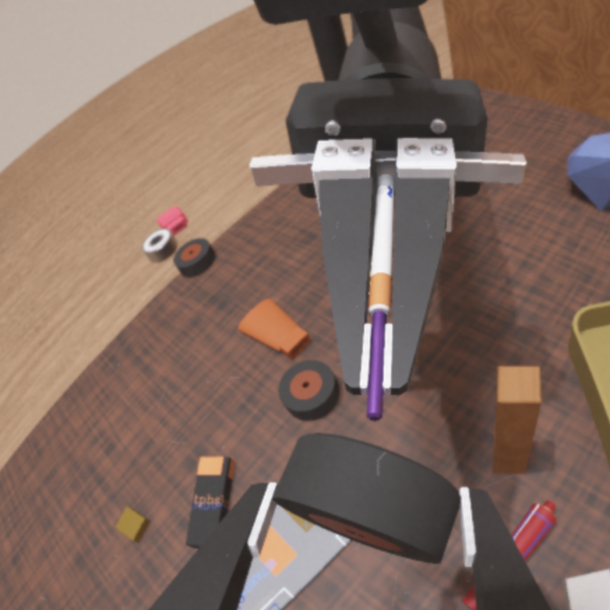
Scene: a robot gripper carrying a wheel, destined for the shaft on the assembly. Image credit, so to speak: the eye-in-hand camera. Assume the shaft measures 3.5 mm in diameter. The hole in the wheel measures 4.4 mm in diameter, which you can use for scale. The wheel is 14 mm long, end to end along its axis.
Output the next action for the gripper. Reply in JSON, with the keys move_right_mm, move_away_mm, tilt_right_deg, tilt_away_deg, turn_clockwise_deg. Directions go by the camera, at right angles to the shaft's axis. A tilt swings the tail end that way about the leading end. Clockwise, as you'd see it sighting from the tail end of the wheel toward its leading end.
{"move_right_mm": -1.6, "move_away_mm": -0.2, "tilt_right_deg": 18, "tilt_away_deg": -5, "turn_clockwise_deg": 0}
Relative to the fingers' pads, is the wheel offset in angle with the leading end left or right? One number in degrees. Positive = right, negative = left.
18
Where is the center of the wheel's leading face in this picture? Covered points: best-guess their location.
(379, 471)
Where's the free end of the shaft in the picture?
(374, 418)
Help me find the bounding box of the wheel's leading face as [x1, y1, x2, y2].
[299, 431, 462, 503]
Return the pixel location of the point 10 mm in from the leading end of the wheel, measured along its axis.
(362, 516)
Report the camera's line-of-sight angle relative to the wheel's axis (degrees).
76
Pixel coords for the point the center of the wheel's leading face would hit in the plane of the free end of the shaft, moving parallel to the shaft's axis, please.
(381, 419)
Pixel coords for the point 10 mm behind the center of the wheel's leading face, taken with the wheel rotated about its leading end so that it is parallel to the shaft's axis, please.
(377, 518)
